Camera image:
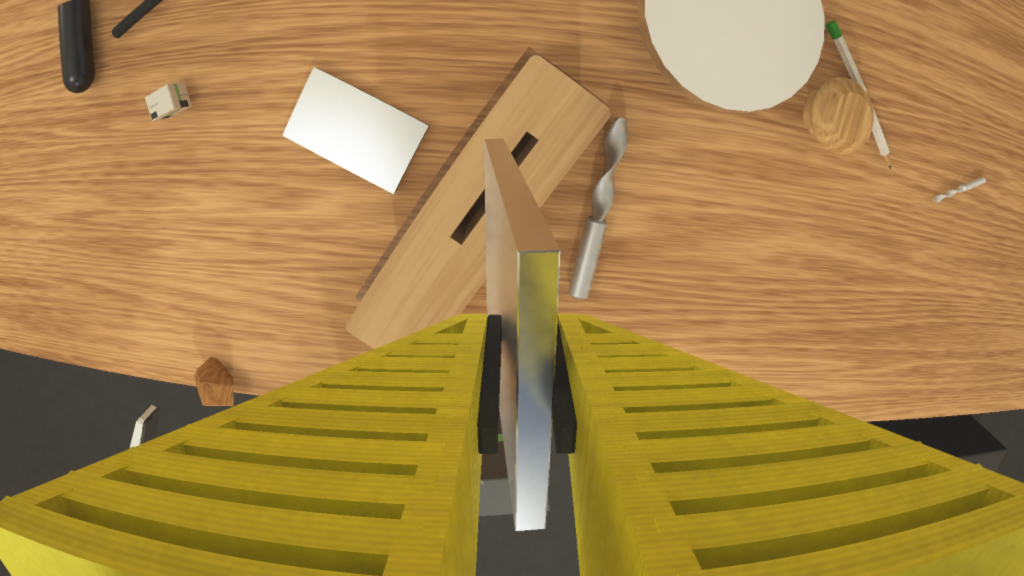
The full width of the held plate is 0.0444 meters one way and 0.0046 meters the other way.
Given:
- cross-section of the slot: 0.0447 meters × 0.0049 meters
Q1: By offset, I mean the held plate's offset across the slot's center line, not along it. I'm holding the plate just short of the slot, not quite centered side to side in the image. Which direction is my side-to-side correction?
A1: Leftward.

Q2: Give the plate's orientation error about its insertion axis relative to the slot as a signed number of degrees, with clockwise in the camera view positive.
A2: -36°

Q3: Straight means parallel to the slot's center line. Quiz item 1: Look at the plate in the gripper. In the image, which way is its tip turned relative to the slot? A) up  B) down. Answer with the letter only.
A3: A

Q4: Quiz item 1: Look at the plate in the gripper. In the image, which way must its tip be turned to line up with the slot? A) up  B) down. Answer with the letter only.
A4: B

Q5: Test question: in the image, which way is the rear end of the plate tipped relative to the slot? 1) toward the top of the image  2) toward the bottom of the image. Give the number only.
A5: 2

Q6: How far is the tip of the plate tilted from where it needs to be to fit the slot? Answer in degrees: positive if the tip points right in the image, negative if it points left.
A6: -5°

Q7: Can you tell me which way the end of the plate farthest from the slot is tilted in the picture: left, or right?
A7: Right

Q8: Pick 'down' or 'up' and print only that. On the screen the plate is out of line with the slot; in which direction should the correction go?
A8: up

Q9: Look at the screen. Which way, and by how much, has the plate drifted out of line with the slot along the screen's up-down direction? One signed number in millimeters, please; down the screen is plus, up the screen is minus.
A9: +1 mm

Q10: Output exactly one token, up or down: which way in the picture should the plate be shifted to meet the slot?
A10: up
